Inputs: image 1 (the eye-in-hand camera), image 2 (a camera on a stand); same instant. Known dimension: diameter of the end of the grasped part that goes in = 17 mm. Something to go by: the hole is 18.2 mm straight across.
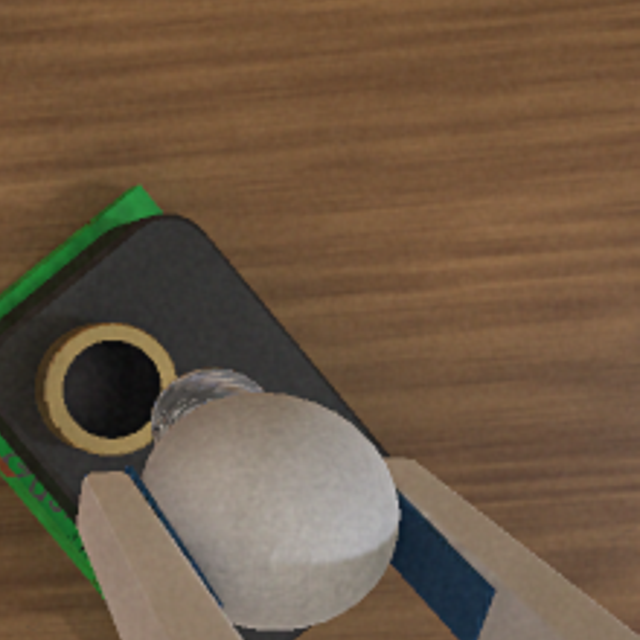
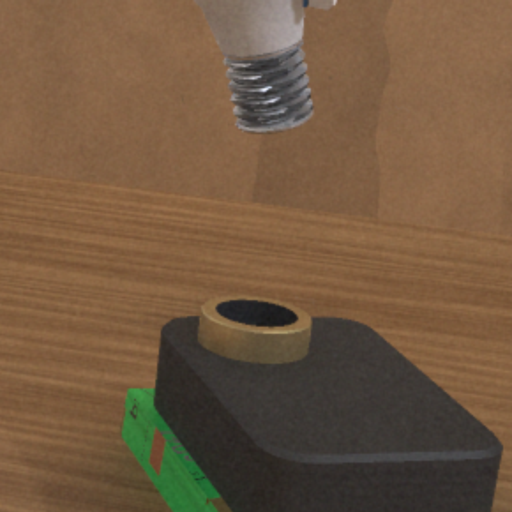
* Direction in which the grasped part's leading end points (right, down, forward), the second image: [0.17, 0.85, 0.50]
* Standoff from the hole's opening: 43.1 mm
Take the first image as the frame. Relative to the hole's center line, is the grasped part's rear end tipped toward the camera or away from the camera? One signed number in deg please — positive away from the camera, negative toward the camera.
-11
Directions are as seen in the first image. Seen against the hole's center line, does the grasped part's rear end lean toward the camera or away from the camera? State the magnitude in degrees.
Toward, 11°
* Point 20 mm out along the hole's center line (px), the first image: (153, 394)
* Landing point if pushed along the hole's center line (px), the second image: (250, 316)
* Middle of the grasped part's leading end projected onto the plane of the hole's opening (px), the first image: (109, 405)
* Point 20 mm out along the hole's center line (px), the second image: (268, 224)
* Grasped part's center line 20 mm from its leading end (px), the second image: (258, 26)
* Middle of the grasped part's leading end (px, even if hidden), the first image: (209, 421)
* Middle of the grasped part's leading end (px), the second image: (275, 120)
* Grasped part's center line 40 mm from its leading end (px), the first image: (272, 527)
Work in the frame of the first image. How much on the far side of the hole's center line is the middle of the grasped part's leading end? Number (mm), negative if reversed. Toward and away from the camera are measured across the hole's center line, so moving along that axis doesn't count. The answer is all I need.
0.0
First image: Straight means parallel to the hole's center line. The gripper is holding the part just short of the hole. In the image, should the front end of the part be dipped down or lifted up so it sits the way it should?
down
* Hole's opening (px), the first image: (112, 389)
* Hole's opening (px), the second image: (256, 313)
